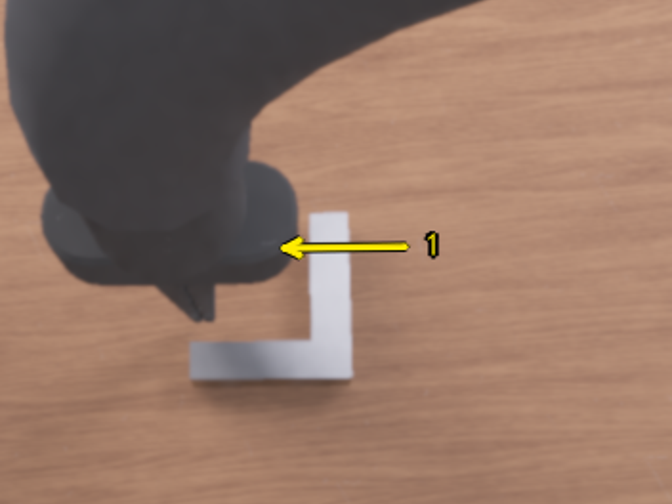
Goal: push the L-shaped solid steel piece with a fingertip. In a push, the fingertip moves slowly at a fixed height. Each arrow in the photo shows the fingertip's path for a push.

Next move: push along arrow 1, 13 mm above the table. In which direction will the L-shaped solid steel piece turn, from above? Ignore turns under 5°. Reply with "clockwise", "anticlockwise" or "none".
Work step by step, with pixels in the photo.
The push goes from [405, 246] to [284, 248].
In the photo, it goes mostly left.
The center of mass is at [298, 325].
The push's line passes above the center of mass.
Pushing left, above the center of mass, turns it counterclockwise.
Answer: anticlockwise
